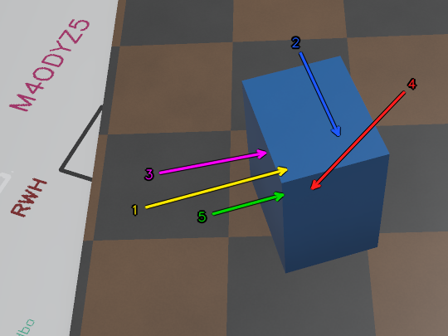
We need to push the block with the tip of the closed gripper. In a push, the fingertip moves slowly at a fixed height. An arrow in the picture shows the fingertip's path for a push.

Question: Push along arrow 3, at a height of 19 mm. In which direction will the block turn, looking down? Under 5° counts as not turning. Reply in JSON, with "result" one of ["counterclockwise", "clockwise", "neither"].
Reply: {"result": "clockwise"}
